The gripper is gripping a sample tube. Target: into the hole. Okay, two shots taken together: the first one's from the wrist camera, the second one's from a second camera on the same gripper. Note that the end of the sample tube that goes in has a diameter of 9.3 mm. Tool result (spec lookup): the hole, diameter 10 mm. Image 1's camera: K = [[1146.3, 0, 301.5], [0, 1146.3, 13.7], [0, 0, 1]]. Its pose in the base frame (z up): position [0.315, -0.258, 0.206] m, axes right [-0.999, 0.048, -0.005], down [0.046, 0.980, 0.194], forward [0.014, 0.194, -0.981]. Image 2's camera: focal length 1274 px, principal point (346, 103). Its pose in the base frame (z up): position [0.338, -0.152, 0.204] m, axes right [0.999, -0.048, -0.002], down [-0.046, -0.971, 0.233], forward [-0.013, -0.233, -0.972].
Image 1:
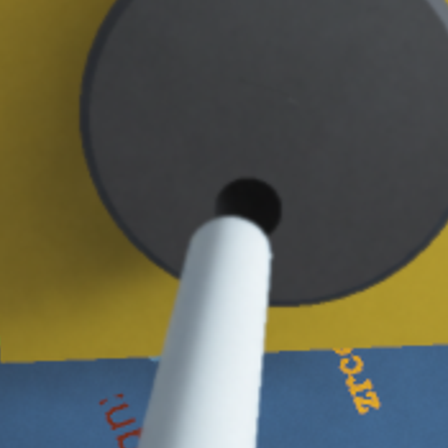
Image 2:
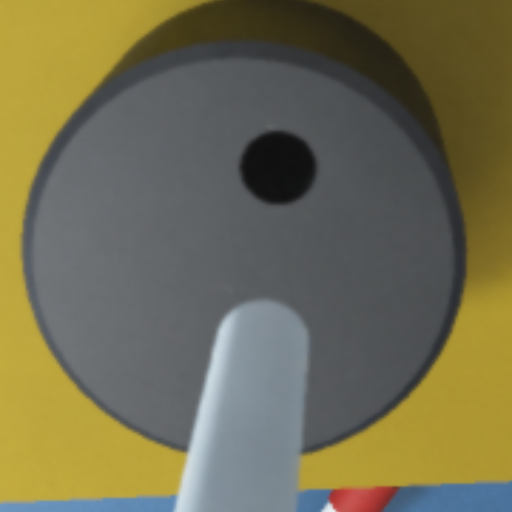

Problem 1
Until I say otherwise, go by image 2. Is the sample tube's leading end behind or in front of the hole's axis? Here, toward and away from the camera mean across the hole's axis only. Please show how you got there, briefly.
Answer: Image 2: tip at (263, 338), hole at (278, 168)
Image 1: tip at (229, 252), hole at (248, 209)
Let g be the gap along the axis, d the offset away from image 2's camera, and s the offset to the right in image 2
s ≈ 1.7 mm
In image 2 it looks 17.6 mm out along the axis: 0.29 g + 0.96 d - 0.02 s = 17.6
In image 1 it looks 5.1 mm out along the axis: 0.36 g - 0.93 d - 0.03 s = 5.1
Solving: g = 34.7 mm, d = 7.9 mm
Answer: Behind
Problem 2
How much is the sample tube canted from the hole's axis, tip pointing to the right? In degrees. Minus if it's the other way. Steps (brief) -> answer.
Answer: Tip at (263, 338)
30 mm back along its center line: (239, 492)
If it were straight, that would be at (239, 492)
The difference has a component of 0.0 px to the right
At about 12.4 px/mm, that's 0.0 / 12.4 = 0.0 mm
Its tail end leans asin(0.0 / 30) = 0° that way
Answer: 0
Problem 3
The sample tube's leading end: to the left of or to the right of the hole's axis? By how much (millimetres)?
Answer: 1.7 mm right
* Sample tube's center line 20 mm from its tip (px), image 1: (216, 333)
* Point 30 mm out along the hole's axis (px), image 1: (235, 299)
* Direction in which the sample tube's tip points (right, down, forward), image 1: [0.00, -0.19, 0.98]
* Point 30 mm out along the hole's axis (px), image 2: (262, 248)
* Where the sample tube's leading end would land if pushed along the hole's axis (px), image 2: (281, 228)
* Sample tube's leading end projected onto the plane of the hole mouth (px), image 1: (245, 157)
